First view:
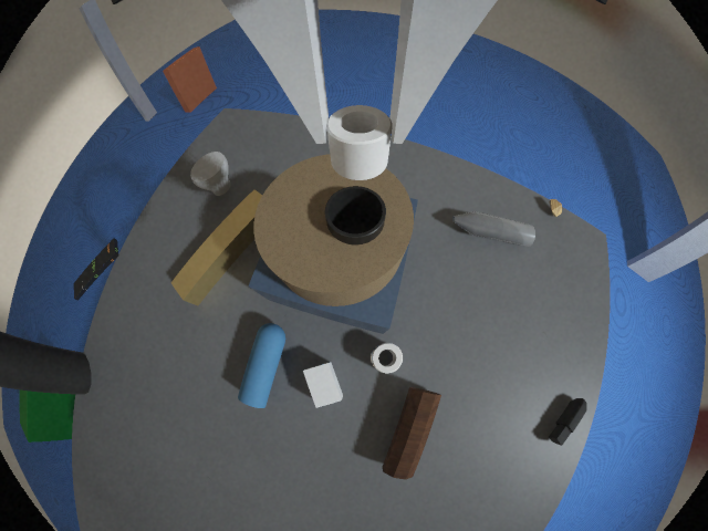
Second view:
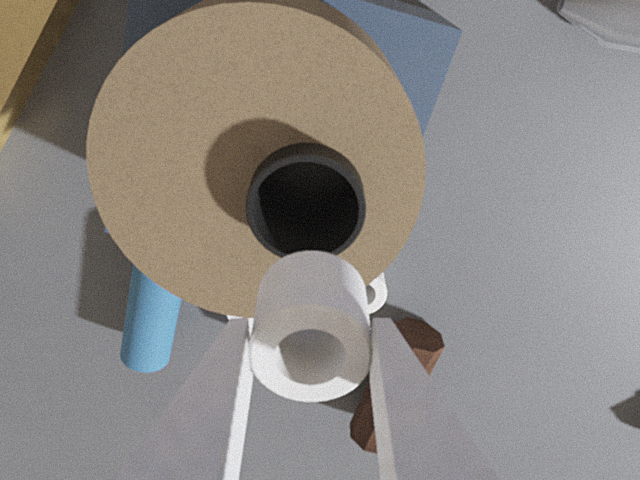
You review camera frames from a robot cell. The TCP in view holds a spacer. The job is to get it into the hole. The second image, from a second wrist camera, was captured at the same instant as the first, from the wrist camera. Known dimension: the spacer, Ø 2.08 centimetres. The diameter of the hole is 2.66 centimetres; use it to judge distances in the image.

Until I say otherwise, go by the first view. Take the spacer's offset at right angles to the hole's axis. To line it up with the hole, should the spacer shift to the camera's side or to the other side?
the other side
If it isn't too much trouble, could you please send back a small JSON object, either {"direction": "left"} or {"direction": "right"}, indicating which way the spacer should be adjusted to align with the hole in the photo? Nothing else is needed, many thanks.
{"direction": "left"}
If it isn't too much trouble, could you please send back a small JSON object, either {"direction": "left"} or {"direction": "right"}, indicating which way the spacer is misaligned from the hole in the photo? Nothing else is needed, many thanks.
{"direction": "right"}
